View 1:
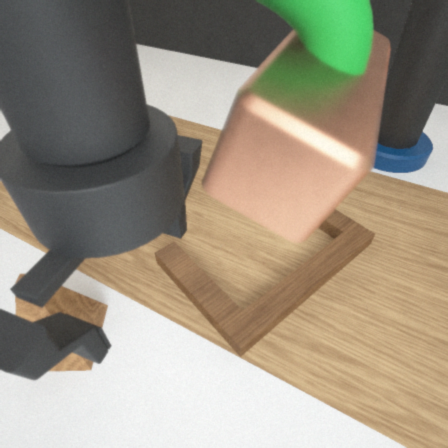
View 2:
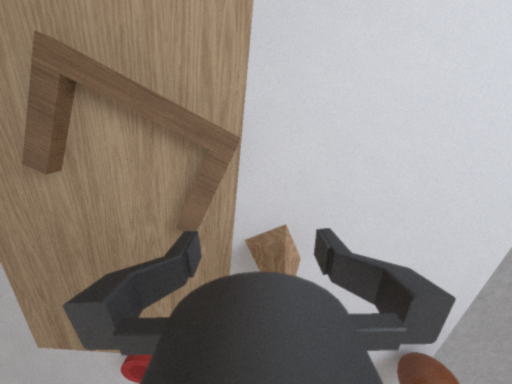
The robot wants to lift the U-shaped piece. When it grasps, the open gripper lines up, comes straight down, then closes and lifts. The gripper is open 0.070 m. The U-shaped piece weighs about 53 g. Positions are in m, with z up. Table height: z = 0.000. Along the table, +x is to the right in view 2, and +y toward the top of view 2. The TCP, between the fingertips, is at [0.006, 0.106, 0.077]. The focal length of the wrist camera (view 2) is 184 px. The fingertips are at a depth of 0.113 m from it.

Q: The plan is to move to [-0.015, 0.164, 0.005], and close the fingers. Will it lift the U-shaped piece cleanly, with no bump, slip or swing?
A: No.
